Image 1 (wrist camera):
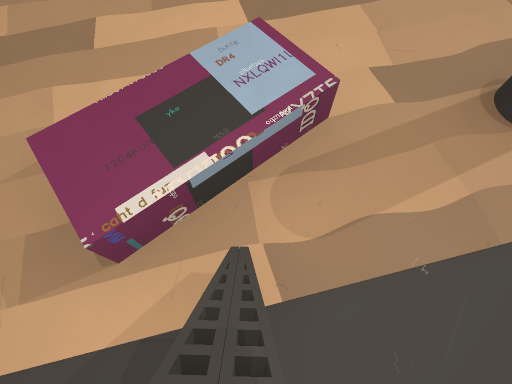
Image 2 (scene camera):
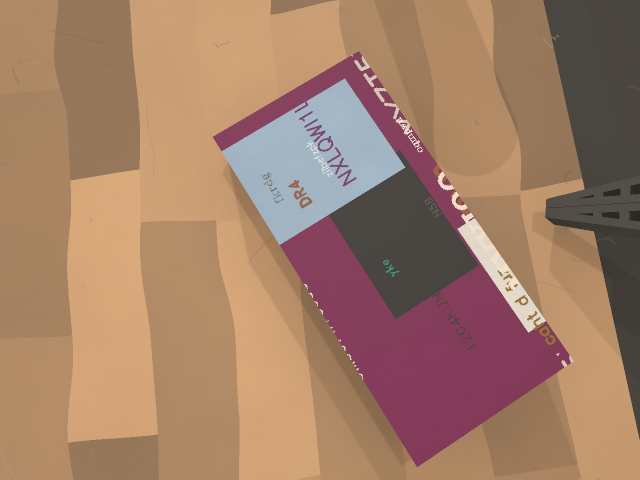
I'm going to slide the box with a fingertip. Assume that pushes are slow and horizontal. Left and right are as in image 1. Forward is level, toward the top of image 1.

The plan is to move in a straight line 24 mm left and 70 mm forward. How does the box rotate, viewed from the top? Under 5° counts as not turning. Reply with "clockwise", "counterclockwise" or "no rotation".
no rotation
